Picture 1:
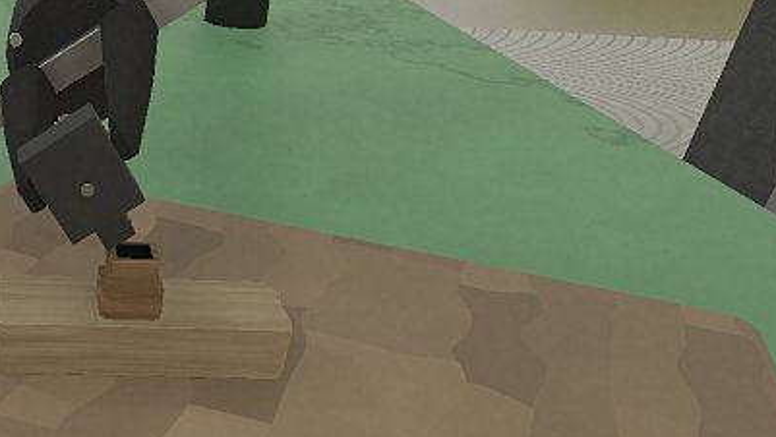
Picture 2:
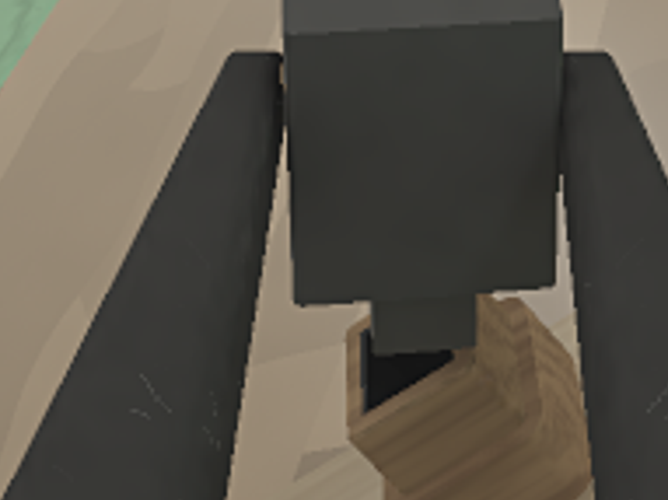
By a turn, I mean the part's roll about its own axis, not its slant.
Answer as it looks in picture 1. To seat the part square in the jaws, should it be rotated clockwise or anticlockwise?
Clockwise

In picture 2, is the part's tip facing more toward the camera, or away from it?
Away
